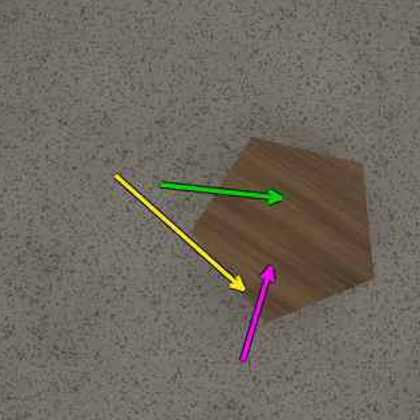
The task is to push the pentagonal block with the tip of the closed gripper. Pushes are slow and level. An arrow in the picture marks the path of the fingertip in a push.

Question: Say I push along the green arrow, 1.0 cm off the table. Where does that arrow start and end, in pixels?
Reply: From (161, 184) to (280, 198)

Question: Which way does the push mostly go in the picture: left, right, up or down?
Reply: right

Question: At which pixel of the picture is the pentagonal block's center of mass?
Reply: (284, 230)

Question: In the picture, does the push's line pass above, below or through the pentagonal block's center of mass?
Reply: Above it

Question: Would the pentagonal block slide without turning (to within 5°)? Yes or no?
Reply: No
